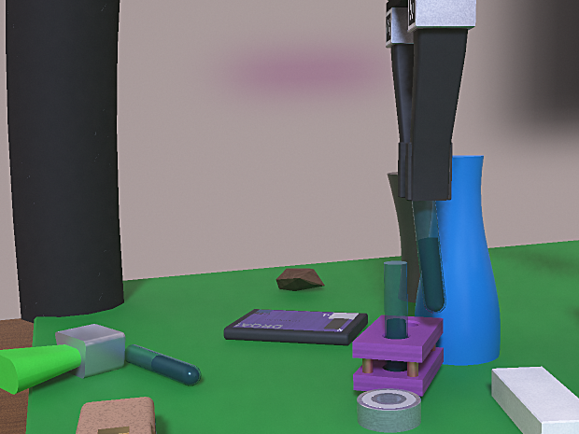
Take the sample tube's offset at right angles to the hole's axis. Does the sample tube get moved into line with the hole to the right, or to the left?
left
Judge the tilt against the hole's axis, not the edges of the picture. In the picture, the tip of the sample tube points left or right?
right
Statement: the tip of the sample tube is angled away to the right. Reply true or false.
true
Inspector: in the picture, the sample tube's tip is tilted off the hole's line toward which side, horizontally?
Right
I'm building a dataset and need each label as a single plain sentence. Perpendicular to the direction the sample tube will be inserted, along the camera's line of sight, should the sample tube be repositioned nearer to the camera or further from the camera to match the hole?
It should be repositioned further from the camera.
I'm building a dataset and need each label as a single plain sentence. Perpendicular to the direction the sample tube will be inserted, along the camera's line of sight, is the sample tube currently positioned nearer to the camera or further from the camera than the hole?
It is positioned nearer to the camera.
